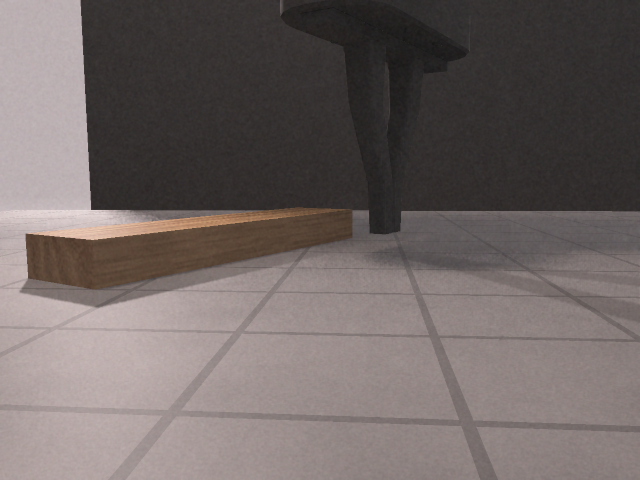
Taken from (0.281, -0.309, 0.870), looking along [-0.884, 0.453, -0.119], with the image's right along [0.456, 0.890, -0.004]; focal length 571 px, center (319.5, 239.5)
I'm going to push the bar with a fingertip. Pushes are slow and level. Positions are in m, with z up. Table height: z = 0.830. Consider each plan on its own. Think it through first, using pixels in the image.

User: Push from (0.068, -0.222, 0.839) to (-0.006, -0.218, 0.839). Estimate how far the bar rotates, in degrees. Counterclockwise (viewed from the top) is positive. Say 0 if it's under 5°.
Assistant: Center of mass: (226, 236)
Path: (271, 249) to (223, 232)
Looking along the push, its line passes 0.002 m right of the center of mass.
That leaves almost no lever to turn it.
Answer: 0

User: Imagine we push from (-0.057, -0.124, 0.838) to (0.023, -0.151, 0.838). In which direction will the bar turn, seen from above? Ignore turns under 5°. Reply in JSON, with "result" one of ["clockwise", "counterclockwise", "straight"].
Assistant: Center of mass: (226, 236)
Path: (335, 220) to (362, 233)
Looking along the push, its line passes 0.071 m left of the center of mass.
Pushing on the left turns it clockwise.
Answer: {"result": "clockwise"}

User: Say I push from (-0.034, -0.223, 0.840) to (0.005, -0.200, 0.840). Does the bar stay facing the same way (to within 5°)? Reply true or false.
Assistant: Center of mass: (226, 236)
Path: (200, 227) to (263, 231)
Looking along the push, its line passes 0.019 m left of the center of mass.
Pushing on the left turns it clockwise.
Answer: false
